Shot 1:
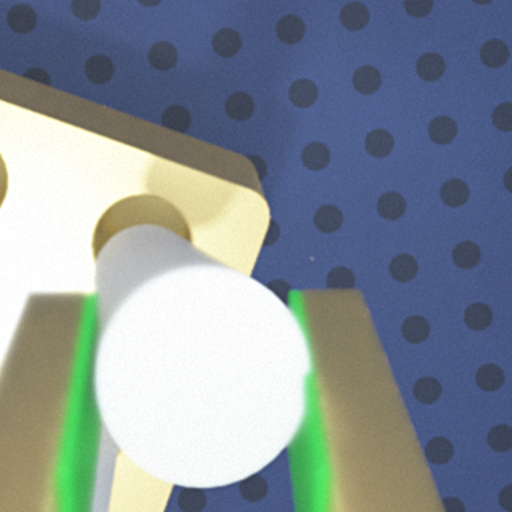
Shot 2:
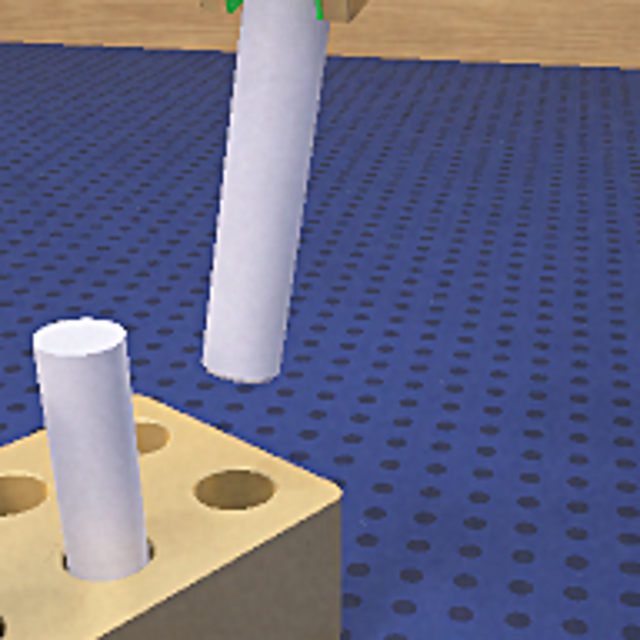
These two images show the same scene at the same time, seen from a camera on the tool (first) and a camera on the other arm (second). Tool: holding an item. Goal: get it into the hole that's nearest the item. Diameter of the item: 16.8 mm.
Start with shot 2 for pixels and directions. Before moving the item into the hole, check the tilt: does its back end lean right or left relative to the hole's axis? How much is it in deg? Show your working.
Leading end at (240, 370)
50 mm back along its center line: (271, 131)
If it were straight, that would be at (228, 134)
The difference has a component of 43.6 px right
At about 5.12 px/mm, that's 43.6 / 5.12 = 8.5 mm
Its back end leans asin(8.5 / 50) = 10° that way, so its leading end points left
=> 10° right
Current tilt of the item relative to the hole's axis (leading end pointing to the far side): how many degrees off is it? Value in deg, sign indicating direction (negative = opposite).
-7
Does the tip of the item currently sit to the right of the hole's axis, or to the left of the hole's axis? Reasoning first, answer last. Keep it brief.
Leading end at (240, 370), hole at (235, 487)
Gap along the axis ≈ 28.9 mm
Pushed straight in, it lands at (246, 485)
Its miss has a component of 11.3 px right
Scale that way ≈ 4.36 px/mm
Offset = 11.3 / 4.36 = 2.6 mm
=> right
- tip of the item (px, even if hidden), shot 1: (145, 277)
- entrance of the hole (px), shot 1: (142, 245)
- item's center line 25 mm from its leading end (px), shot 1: (155, 293)
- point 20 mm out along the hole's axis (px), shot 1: (136, 274)
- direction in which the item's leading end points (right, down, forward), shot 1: [-0.10, 0.10, 0.99]
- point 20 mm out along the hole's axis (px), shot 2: (230, 409)
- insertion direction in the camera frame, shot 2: [-0.01, 0.84, 0.54]
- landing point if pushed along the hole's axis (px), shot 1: (152, 235)
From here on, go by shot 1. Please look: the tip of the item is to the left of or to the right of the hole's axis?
right
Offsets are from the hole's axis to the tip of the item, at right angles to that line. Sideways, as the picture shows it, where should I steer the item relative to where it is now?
Further left
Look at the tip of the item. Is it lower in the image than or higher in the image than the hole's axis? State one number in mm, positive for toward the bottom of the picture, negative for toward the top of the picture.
-1.9
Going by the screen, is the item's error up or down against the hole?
The error is up on the screen.
